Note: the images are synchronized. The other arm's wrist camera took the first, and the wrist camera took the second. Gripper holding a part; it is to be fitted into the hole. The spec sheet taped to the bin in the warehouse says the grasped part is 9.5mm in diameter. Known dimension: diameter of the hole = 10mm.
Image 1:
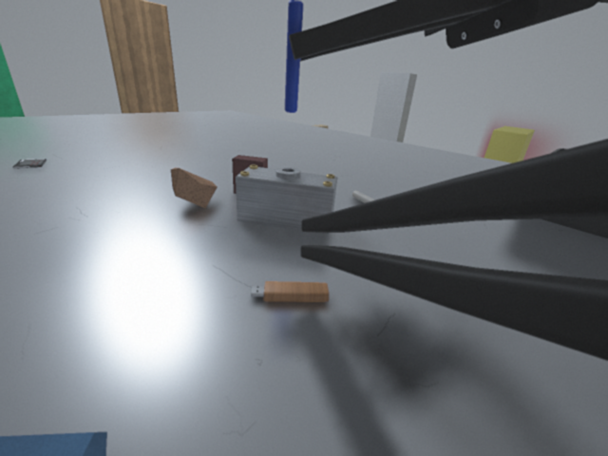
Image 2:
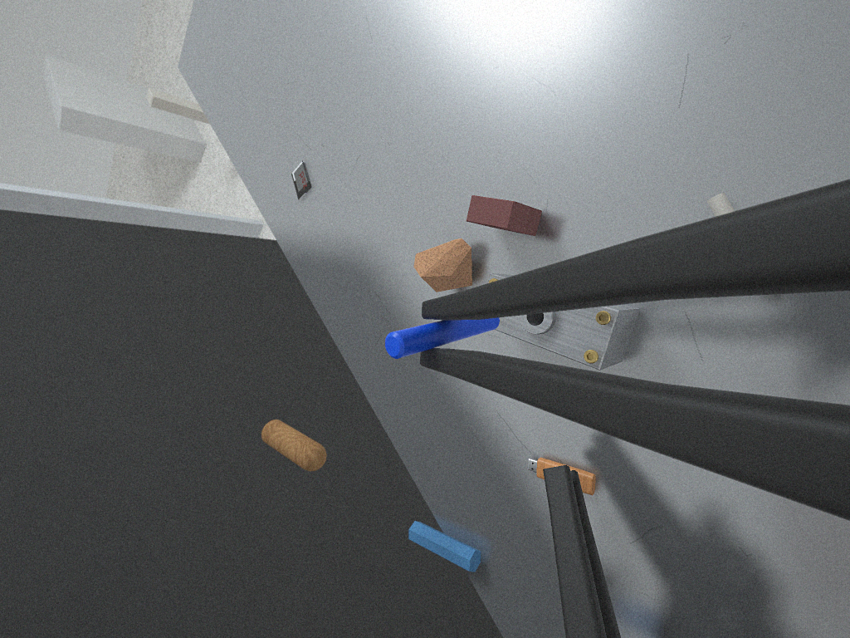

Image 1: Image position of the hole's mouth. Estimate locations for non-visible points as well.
(288, 170)
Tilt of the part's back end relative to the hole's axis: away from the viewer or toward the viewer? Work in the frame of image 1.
toward
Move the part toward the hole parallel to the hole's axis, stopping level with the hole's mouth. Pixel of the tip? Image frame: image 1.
(288, 170)
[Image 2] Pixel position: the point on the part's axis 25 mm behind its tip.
(459, 328)
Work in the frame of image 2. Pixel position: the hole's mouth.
(535, 316)
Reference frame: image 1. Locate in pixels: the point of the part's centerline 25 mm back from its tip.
(292, 73)
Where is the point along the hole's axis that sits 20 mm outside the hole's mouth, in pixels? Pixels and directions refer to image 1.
(289, 144)
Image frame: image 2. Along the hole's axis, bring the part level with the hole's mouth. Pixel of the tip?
(534, 316)
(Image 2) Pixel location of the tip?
(491, 319)
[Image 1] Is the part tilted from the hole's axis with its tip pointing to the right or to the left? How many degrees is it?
0.2 degrees left
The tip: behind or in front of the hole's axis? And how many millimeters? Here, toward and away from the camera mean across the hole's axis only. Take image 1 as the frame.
0 mm
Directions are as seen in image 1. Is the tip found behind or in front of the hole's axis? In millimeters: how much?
0 mm
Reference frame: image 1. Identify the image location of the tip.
(290, 111)
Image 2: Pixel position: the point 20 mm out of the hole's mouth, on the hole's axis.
(516, 317)
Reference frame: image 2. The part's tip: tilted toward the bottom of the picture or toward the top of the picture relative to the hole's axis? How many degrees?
5.9 degrees up
